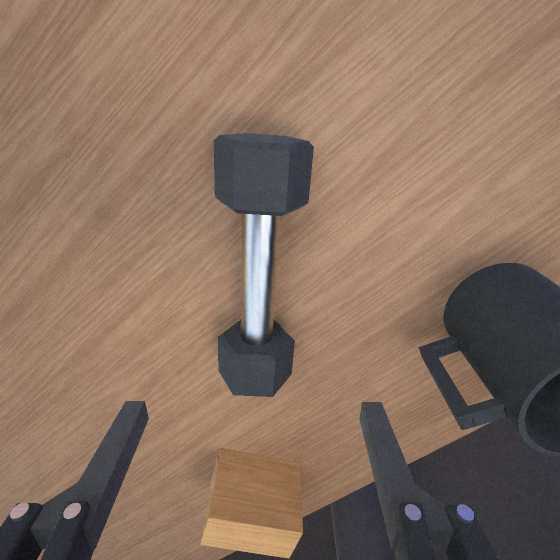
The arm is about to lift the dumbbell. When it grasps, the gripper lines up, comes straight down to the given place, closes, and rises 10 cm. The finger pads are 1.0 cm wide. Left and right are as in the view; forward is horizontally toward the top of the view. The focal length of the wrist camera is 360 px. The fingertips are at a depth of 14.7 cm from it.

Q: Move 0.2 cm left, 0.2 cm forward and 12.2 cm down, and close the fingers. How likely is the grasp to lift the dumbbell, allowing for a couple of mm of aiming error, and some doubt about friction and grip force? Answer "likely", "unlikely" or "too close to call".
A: likely

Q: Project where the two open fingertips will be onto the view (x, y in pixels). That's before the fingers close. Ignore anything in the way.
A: (200, 274) and (323, 274)

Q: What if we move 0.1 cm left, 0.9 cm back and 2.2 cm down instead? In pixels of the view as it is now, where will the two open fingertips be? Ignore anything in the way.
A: (162, 387) and (347, 388)

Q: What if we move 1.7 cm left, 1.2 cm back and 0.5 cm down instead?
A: (116, 421) and (317, 422)

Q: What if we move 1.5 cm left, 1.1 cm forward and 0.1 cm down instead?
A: (104, 387) and (323, 388)

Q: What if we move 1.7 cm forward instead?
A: (139, 378) and (365, 379)

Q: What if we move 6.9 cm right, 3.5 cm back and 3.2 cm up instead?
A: (321, 545) and (554, 546)

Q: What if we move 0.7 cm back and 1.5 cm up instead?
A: (137, 453) and (366, 454)

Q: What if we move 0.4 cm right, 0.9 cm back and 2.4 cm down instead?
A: (175, 385) and (356, 386)

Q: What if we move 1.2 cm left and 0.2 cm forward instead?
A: (115, 406) and (331, 407)
